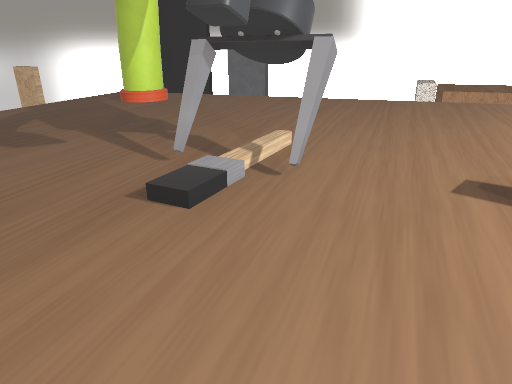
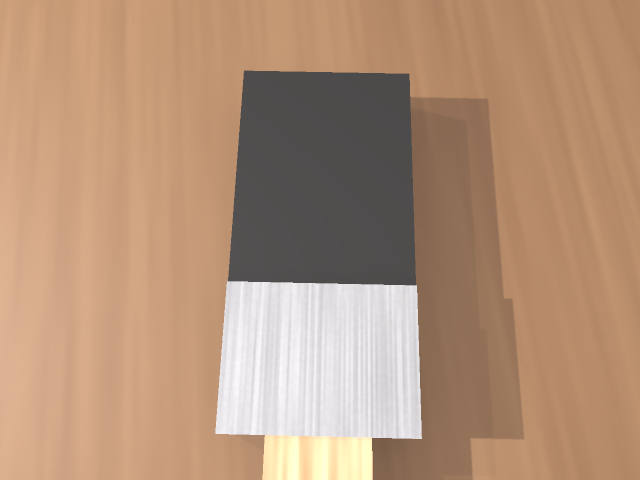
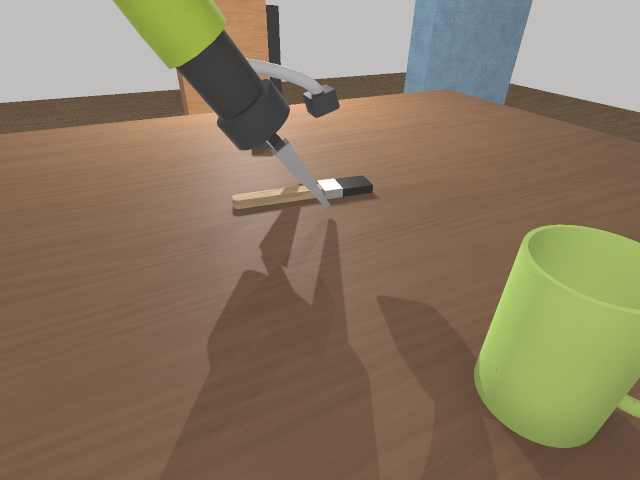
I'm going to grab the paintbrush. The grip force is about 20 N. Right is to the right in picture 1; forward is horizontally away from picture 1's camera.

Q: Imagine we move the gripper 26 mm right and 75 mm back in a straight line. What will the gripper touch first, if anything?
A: The paintbrush
